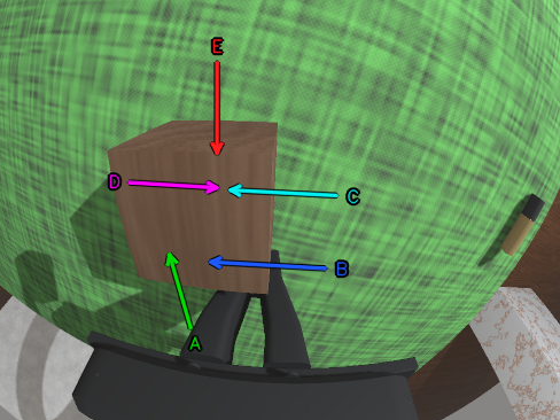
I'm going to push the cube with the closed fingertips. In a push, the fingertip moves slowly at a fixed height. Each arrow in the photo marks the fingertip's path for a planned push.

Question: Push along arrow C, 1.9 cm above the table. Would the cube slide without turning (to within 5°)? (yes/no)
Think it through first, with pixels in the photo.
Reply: The push goes from (336, 195) to (230, 190).
In the photo, it goes mostly left.
The center of mass is at (209, 195). Projected to the push's height, it's at (213, 188).
The push's line passes through the center of mass.
Pushing left, through the center of mass, slides it with almost no turn.
Answer: yes
